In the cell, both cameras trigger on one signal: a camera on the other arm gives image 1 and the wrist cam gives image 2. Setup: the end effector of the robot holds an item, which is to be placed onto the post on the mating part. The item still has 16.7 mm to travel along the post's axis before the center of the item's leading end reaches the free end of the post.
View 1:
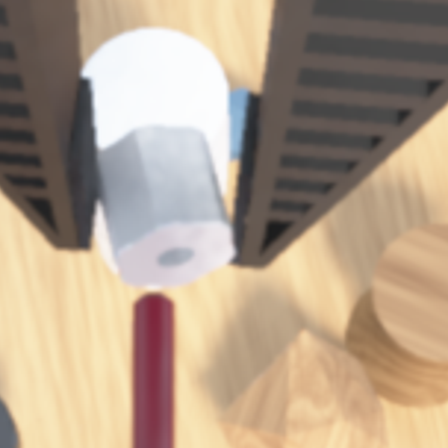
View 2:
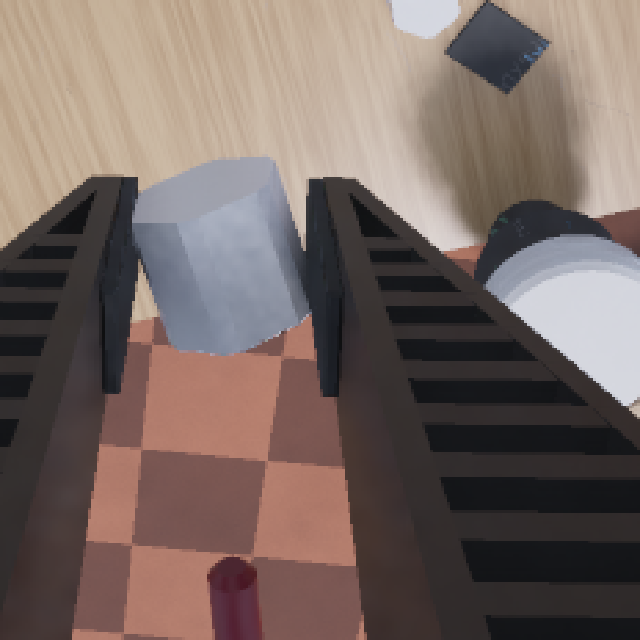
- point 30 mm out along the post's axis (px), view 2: (202, 312)
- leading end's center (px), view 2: (243, 315)
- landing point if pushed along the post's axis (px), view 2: (255, 435)
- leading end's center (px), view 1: (175, 257)
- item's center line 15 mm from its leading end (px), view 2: (205, 202)
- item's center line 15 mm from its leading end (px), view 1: (153, 170)

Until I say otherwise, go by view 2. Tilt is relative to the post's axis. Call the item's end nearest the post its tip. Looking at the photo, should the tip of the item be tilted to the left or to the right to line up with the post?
To the left.

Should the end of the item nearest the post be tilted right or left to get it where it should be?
left
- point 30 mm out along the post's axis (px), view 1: (154, 85)
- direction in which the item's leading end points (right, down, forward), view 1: [0.21, 0.90, -0.37]

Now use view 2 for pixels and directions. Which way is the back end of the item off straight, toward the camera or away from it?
Away from the camera, by 4°.

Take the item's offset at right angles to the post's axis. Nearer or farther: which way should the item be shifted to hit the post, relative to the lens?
Nearer

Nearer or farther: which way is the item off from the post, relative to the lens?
Farther

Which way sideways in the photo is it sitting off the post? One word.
right
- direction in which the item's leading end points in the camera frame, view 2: [0.31, 0.92, 0.25]
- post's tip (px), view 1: (153, 296)
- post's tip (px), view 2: (230, 566)
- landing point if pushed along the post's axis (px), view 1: (176, 366)
